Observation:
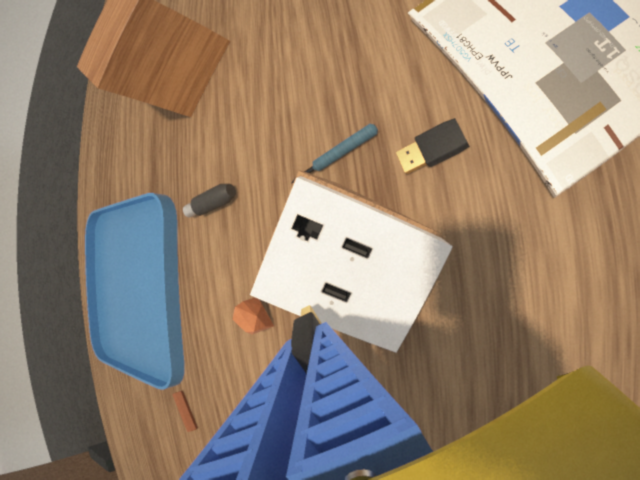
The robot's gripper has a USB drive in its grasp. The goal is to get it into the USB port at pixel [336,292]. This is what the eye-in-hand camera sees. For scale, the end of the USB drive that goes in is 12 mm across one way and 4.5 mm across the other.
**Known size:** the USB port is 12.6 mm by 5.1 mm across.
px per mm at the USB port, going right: 2.3
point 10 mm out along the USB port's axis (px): (336,301)

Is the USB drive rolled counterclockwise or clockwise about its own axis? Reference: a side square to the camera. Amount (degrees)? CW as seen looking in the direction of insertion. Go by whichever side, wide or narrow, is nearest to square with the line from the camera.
counterclockwise, 31 degrees
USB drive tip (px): (312,317)

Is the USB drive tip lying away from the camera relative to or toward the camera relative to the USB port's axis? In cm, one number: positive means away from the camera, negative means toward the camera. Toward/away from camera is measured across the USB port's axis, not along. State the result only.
0.87

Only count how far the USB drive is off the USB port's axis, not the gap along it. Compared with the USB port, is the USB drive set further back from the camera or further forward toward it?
Further back
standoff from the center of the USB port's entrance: 0.94 cm

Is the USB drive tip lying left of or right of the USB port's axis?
left
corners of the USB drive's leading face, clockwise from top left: (300,309), (309,304), (323,326), (314,330)
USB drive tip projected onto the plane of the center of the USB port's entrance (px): (313,309)
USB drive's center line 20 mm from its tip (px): (312,340)
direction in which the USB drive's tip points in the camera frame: [-0.01, -0.23, 0.97]

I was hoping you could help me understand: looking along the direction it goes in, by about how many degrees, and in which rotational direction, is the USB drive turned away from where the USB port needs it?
38° clockwise

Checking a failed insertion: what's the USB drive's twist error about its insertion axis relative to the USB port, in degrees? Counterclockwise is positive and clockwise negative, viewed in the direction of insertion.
-38°
